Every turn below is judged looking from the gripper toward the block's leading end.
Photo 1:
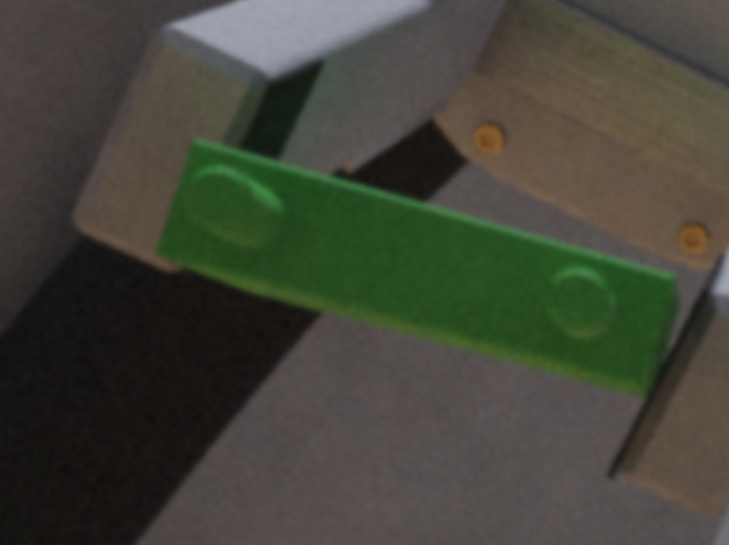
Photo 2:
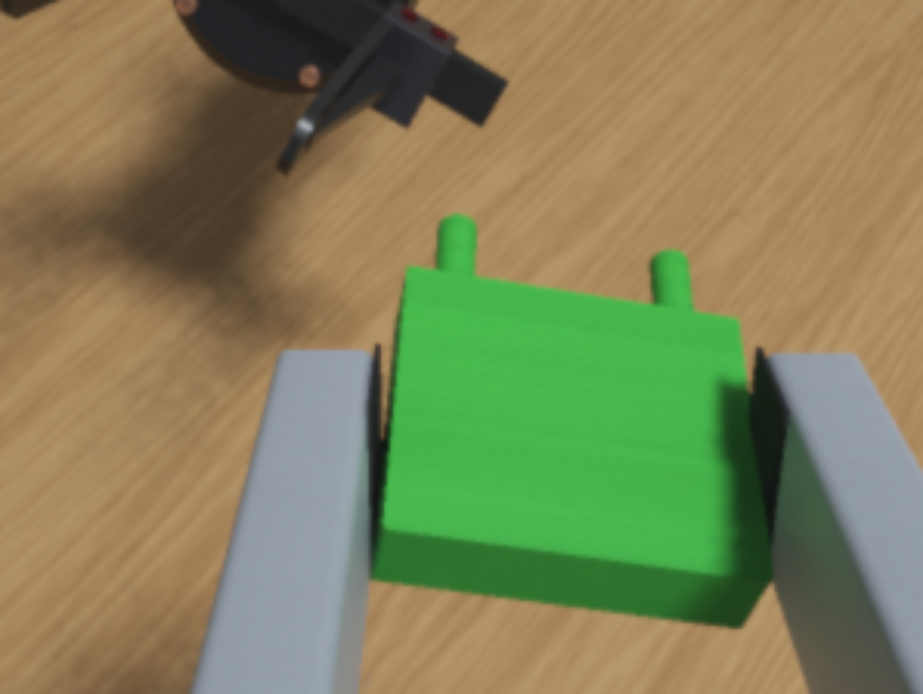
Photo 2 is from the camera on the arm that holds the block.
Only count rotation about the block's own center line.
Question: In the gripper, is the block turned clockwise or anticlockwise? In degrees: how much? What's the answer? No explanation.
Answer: Clockwise, 10 deg
